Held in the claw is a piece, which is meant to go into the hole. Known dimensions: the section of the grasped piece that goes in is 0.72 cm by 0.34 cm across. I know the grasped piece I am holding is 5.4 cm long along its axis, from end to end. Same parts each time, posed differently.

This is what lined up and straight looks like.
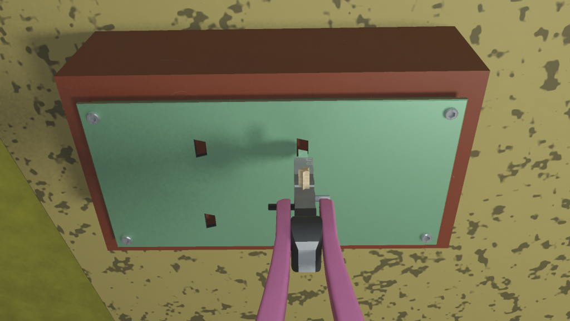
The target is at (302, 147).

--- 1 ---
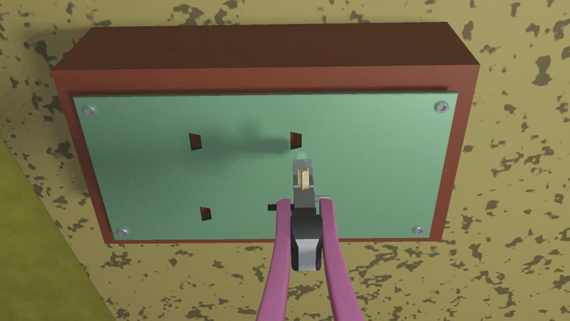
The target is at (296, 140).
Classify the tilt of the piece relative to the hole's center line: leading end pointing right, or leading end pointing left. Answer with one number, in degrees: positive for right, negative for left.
-1

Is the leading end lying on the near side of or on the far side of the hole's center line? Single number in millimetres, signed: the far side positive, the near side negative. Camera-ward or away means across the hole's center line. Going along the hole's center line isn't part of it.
+1.8
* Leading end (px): (301, 159)

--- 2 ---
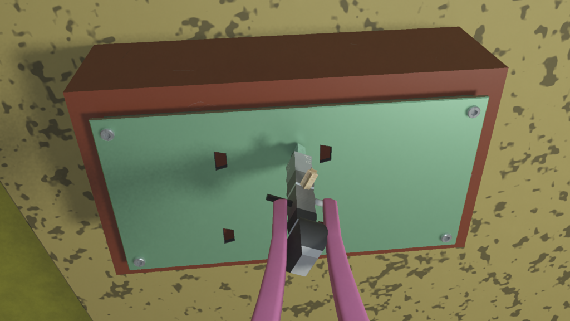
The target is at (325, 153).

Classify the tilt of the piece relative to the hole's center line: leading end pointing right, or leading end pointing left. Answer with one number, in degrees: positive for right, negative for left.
+6

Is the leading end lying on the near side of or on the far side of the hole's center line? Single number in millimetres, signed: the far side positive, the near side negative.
-4.8
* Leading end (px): (298, 151)

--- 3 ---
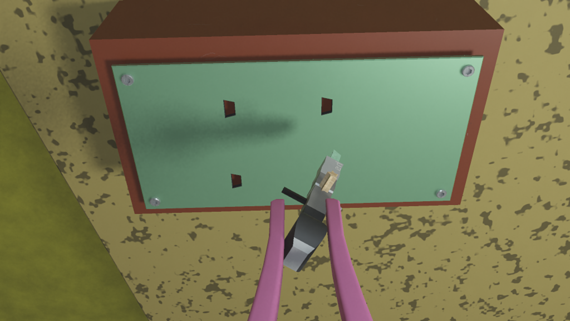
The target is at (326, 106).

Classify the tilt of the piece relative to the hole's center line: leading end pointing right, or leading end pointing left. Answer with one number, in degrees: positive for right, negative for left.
+18

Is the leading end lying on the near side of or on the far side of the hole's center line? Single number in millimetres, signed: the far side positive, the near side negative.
+7.6
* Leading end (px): (334, 157)

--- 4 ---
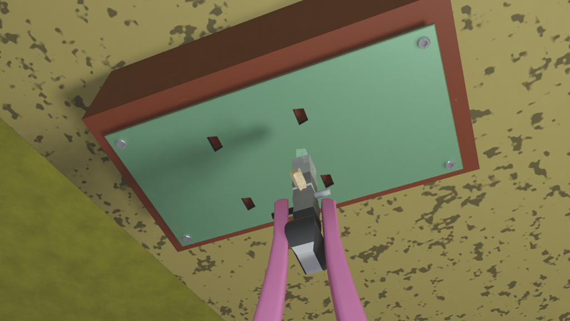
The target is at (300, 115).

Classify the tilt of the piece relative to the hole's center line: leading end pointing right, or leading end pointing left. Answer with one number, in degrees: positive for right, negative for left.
0

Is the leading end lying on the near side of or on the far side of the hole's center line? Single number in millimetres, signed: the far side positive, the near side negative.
+0.3
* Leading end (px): (303, 154)

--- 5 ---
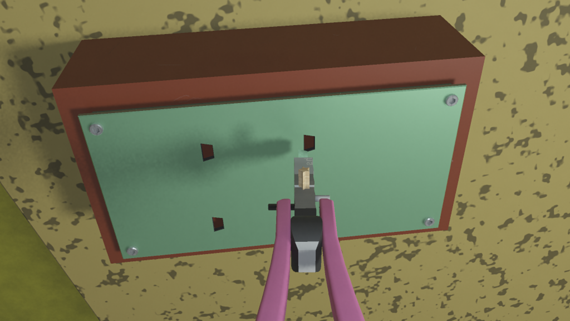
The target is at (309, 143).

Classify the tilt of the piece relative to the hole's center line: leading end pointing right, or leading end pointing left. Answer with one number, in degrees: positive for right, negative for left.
+6
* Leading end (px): (302, 156)

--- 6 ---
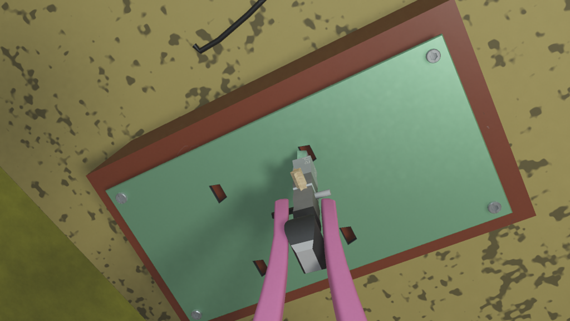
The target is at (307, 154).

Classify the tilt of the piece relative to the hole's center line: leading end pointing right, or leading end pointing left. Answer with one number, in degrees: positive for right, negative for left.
-9

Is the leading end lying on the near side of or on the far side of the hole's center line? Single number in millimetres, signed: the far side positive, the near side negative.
+0.9
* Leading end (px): (304, 156)

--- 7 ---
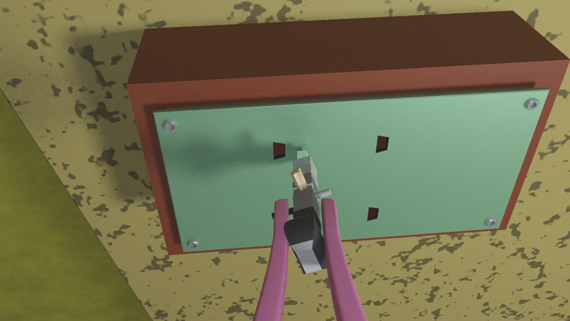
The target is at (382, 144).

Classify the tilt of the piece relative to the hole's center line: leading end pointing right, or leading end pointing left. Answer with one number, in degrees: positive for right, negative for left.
+4
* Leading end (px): (304, 156)
